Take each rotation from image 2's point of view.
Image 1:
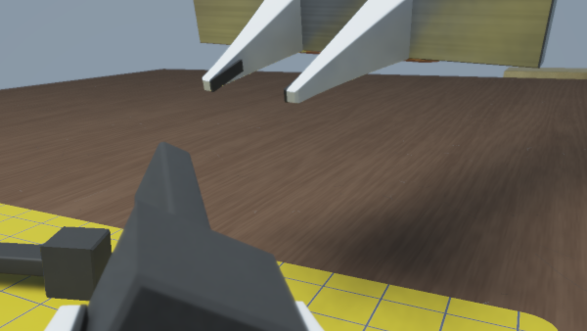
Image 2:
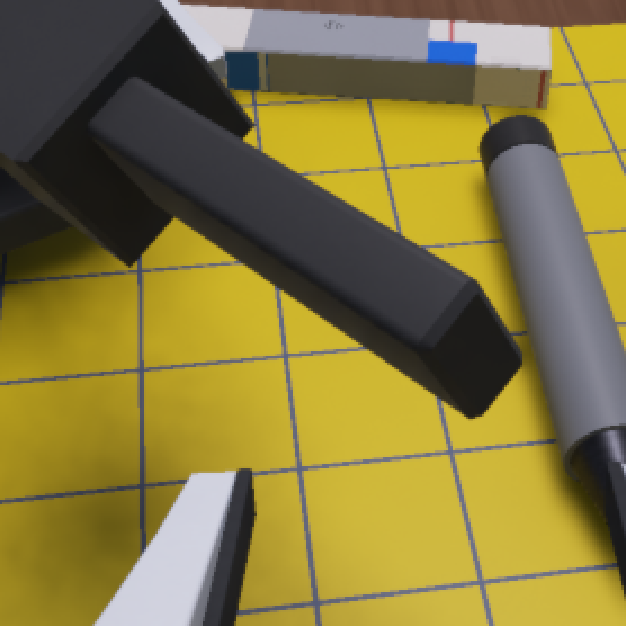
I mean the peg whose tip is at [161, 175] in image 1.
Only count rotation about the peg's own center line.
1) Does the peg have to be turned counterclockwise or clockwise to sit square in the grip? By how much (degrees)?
26 degrees clockwise
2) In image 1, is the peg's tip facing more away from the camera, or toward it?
away
